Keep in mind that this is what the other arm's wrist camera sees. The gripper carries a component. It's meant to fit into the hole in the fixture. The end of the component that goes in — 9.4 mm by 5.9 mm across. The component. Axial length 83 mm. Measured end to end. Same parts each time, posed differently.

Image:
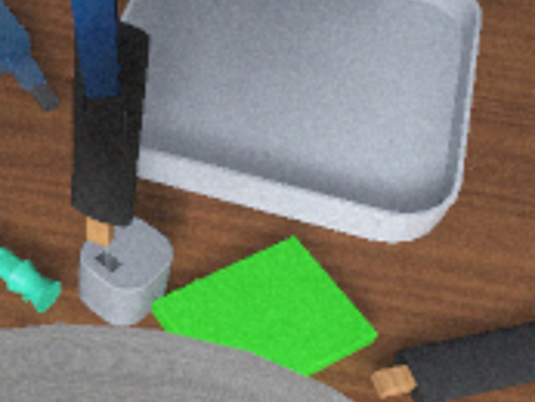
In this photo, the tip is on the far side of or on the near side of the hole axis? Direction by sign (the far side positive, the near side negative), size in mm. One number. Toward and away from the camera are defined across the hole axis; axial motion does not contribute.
3
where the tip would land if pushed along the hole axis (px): (98, 254)

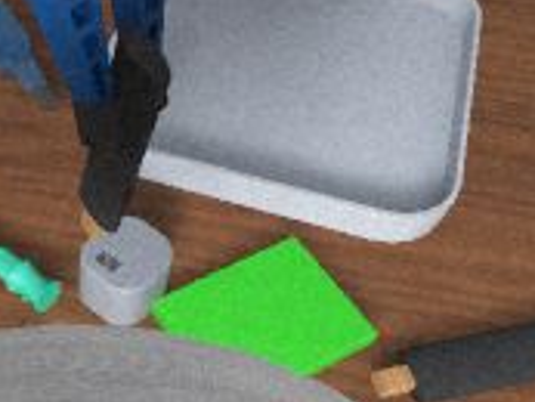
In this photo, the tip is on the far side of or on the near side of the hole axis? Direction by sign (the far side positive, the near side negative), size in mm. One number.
6
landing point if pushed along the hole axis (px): (91, 246)

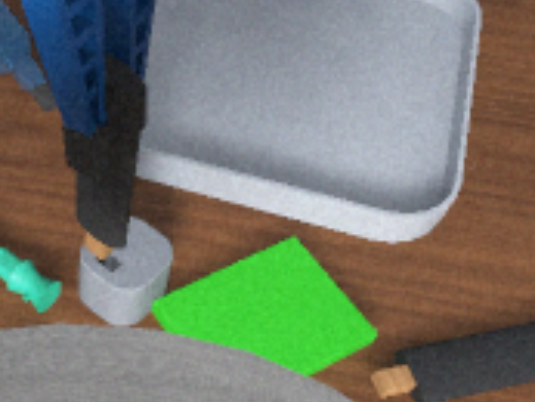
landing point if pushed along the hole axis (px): (97, 260)
